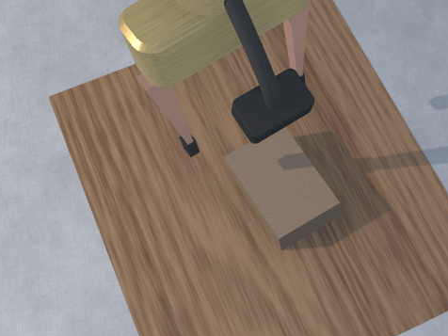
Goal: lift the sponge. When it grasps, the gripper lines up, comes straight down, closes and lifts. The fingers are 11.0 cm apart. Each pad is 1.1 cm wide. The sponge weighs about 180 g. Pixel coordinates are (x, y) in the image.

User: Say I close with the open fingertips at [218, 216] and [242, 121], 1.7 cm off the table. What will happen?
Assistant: It slips out as the fingers close.
